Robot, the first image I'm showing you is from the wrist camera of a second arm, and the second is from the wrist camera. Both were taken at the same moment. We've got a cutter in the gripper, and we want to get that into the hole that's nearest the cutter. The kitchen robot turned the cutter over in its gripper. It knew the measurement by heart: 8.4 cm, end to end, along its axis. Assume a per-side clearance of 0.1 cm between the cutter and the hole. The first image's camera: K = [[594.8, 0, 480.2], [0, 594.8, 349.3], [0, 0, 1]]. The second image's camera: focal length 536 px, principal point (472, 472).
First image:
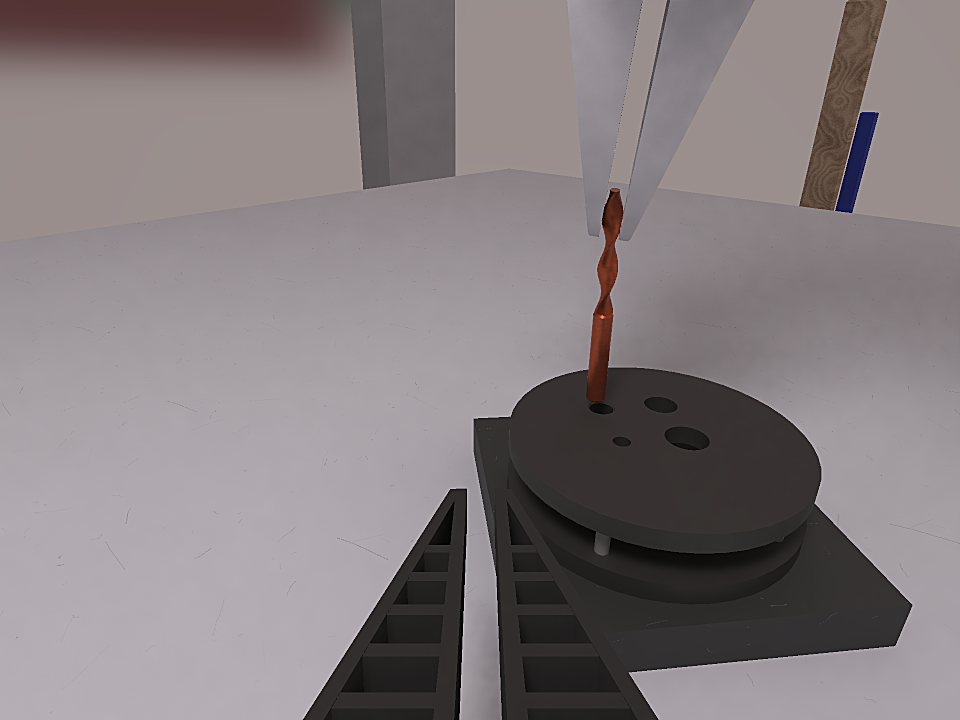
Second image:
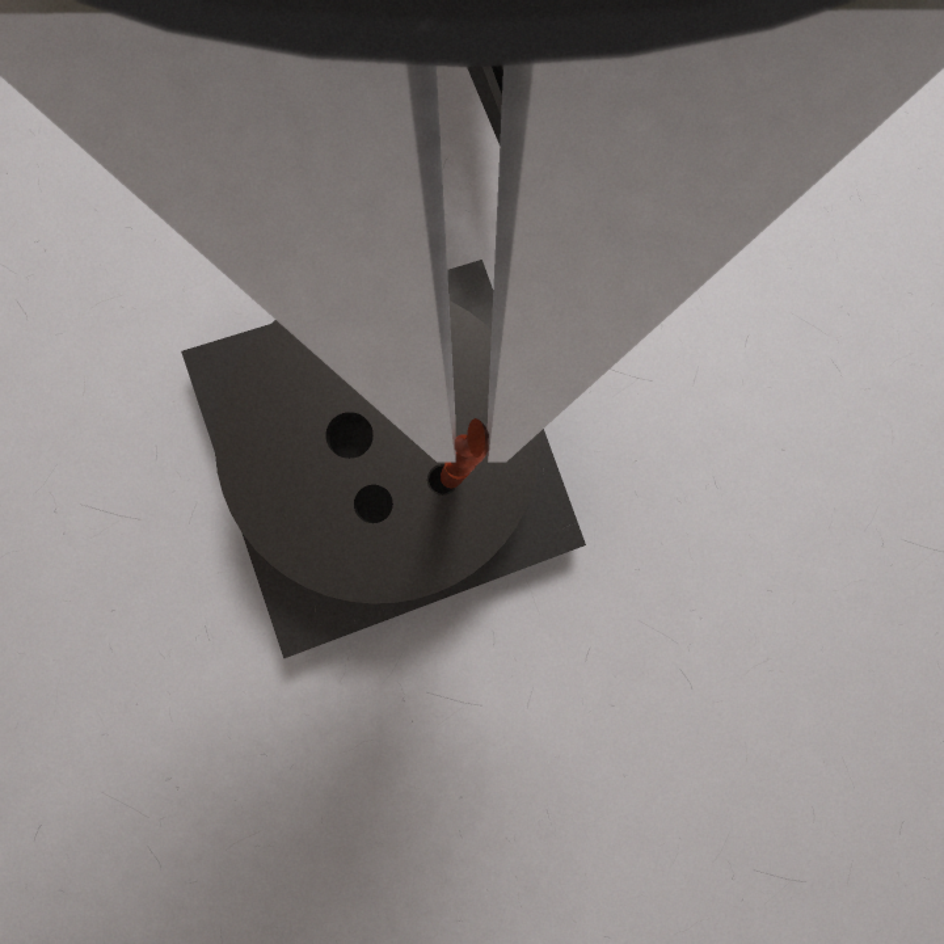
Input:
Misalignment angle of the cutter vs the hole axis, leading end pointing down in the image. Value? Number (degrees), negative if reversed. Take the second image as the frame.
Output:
1
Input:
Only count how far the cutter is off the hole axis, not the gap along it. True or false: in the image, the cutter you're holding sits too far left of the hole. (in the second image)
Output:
False
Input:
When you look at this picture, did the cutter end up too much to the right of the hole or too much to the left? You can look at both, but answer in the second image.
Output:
right
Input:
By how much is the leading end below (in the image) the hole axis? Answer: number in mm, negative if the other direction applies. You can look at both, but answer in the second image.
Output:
-0.6
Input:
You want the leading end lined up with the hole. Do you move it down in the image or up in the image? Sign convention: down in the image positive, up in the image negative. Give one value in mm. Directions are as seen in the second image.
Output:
0.6
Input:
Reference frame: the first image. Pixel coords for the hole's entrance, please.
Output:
(601, 407)
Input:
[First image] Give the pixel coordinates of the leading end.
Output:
(595, 398)
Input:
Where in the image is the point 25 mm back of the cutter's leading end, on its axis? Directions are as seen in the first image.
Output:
(600, 343)
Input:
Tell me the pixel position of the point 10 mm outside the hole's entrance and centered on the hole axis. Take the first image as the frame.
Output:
(603, 386)
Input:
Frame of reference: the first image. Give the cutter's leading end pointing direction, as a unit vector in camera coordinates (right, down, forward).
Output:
[0.00, 0.90, 0.43]
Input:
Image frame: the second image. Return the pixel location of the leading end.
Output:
(451, 477)
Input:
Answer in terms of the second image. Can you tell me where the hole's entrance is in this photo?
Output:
(442, 479)
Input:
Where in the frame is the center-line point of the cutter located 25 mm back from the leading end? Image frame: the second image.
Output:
(455, 469)
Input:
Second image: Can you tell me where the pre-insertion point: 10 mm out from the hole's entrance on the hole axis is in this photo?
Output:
(443, 477)
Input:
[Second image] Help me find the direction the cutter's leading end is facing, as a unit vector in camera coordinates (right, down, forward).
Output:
[-0.10, 0.10, 0.99]
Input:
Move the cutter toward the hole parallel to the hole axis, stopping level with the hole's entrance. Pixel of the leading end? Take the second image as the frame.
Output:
(450, 478)
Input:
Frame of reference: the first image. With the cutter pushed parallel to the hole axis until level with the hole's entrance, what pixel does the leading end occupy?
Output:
(594, 407)
